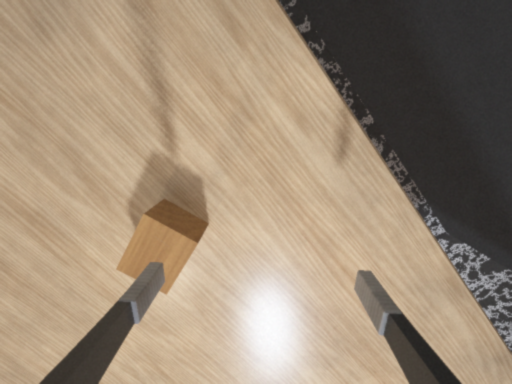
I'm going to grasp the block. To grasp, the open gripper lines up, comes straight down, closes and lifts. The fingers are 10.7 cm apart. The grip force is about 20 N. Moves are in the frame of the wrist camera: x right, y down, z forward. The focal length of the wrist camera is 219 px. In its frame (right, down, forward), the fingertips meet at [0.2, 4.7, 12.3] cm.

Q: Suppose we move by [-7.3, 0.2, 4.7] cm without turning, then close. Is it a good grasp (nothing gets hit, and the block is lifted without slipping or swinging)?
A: Yes.

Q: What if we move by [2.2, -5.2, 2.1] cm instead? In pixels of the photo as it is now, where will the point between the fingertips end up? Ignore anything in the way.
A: [292, 184]

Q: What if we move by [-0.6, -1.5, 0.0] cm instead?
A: [248, 249]
